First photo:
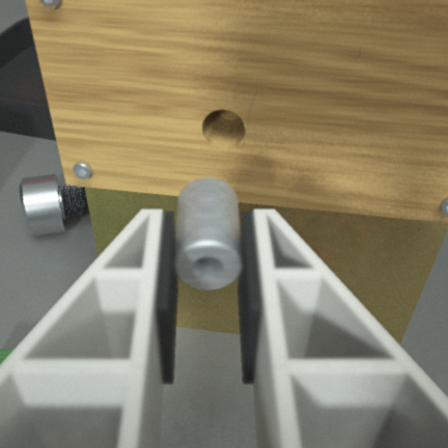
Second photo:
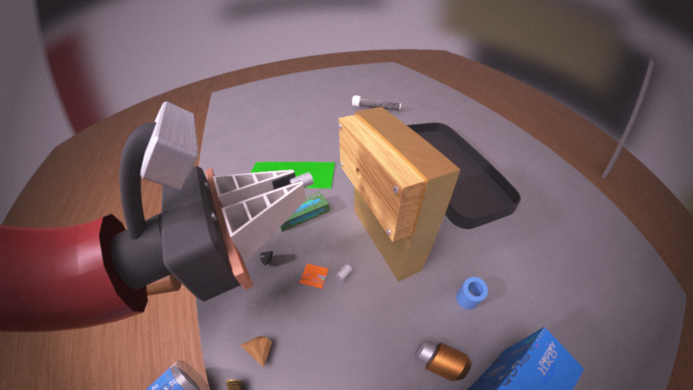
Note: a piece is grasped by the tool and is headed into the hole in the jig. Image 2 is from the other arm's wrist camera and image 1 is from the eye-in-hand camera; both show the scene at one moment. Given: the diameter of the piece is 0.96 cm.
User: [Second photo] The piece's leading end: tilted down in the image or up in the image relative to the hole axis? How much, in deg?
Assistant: 6° up

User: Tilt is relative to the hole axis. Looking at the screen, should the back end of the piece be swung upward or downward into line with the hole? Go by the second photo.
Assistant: upward

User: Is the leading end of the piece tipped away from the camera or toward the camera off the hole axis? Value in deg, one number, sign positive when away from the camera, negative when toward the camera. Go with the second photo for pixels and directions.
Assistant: 7

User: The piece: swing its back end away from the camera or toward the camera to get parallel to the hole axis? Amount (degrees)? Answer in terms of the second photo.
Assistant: 7° away

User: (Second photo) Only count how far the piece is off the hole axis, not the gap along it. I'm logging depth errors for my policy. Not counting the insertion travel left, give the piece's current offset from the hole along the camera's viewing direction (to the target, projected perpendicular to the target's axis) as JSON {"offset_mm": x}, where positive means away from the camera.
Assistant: {"offset_mm": -9.0}

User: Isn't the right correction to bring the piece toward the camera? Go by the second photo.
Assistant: No

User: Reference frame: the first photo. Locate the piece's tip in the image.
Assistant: (207, 202)

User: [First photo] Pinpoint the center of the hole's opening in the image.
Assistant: (223, 129)

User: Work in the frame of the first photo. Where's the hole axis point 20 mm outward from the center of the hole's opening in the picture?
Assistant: (209, 181)

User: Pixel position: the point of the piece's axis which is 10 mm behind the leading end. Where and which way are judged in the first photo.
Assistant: (208, 245)

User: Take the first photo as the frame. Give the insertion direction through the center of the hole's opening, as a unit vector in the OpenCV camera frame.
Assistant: [0.16, -0.71, 0.69]

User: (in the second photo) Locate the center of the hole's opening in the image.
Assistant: (358, 173)

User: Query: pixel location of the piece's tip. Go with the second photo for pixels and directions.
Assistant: (310, 178)

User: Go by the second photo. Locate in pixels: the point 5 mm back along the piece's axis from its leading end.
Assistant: (304, 180)

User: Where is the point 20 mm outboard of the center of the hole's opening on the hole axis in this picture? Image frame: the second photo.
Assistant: (335, 179)

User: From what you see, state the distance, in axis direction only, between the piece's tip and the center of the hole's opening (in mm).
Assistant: 40.5

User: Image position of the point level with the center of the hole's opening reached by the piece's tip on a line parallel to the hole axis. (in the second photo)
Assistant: (360, 164)

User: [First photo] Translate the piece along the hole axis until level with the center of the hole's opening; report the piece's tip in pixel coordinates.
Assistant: (238, 85)

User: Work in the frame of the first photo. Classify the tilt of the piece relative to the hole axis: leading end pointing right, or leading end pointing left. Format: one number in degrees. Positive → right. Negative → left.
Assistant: -9

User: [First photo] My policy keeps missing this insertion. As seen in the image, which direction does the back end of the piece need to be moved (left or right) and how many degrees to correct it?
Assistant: Left, 9 degrees
